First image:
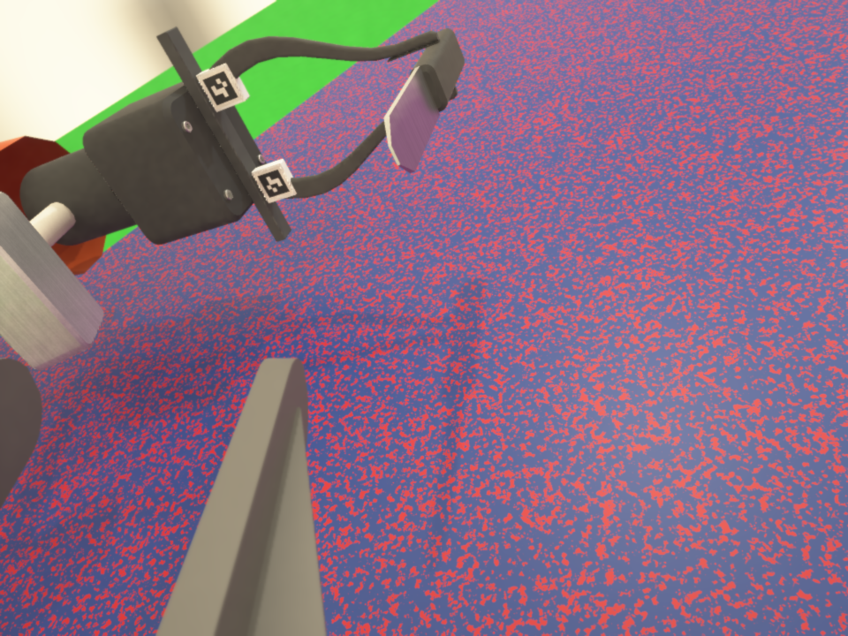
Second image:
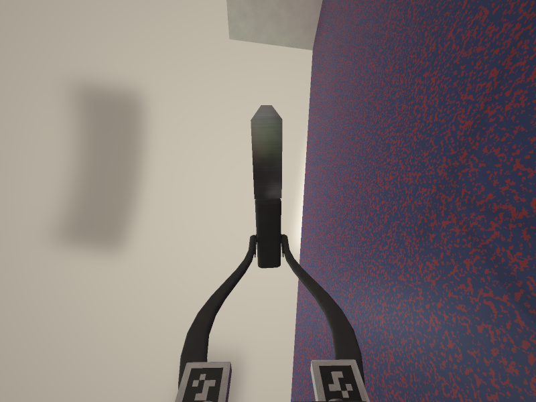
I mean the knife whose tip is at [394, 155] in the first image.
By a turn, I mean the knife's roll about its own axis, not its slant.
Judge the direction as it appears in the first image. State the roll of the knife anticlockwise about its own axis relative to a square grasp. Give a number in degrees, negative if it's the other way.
3

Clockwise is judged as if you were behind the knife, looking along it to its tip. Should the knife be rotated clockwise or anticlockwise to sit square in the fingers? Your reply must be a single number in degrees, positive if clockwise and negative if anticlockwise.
-3

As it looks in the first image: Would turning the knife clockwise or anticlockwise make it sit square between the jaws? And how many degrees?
3 degrees clockwise

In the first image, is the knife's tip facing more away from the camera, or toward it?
Toward
